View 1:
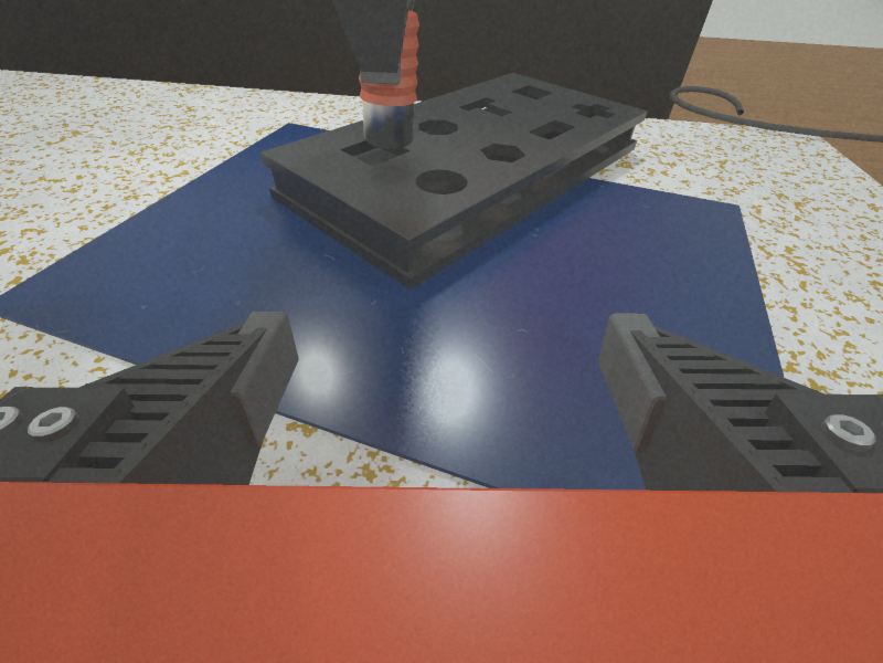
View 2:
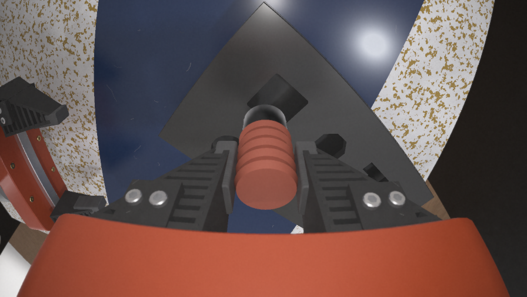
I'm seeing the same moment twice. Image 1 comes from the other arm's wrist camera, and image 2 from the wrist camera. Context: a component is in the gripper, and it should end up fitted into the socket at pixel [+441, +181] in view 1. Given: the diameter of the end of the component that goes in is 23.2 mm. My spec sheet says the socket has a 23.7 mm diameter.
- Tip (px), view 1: [388, 139]
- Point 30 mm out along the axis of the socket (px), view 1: [443, 111]
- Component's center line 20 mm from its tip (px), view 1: [388, 93]
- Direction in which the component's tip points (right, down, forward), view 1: [-0.07, 0.74, 0.67]
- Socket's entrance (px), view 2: [228, 151]
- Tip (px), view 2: [264, 122]
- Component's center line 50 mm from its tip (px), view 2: [266, 190]
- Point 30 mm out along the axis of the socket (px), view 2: [221, 183]
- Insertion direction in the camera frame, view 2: [0.03, -0.58, 0.82]
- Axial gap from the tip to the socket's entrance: 8.4 mm
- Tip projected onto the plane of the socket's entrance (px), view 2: [265, 115]
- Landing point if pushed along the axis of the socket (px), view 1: [389, 157]

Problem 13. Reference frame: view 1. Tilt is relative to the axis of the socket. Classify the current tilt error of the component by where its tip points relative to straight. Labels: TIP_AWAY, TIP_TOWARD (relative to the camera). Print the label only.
TIP_TOWARD

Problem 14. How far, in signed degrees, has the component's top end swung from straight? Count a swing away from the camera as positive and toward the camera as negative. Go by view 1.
+2°

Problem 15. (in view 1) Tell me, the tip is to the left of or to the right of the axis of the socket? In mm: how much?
Left, 24.1 mm

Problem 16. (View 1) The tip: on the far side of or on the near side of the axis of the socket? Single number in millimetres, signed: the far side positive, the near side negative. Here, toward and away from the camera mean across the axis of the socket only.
25.0

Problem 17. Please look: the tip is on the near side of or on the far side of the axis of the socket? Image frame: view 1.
Far side

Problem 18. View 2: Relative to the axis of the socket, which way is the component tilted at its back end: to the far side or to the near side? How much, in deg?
Far side, 2 deg
